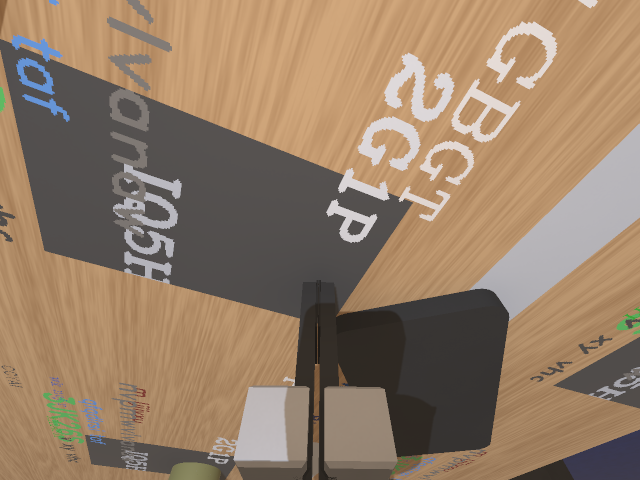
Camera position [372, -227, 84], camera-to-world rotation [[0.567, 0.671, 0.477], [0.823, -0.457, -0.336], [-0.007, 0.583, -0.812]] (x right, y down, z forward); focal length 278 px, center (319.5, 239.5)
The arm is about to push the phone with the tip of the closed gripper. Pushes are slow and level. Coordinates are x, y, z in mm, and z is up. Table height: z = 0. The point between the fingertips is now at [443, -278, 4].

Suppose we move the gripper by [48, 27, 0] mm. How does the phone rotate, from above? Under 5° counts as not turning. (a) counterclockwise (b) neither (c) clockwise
c

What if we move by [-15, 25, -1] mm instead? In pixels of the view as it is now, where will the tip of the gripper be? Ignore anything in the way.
[350, 247]
